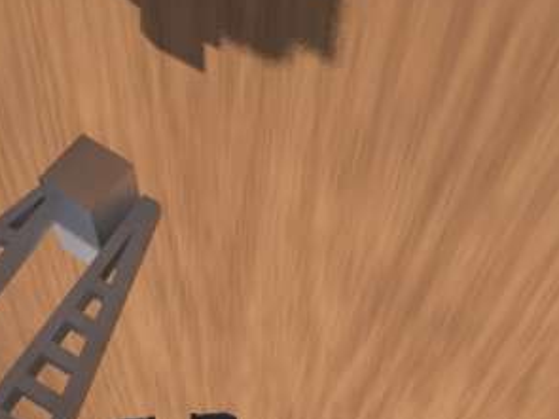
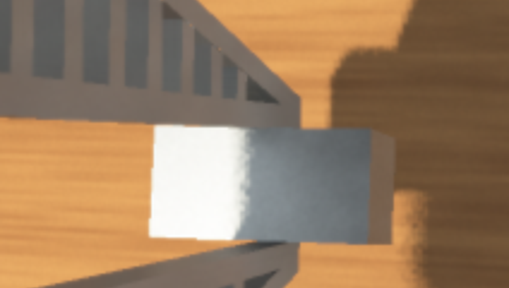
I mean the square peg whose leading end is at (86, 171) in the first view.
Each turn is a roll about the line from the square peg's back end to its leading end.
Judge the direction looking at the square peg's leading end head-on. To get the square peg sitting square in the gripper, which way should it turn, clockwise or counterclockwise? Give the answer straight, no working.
counterclockwise
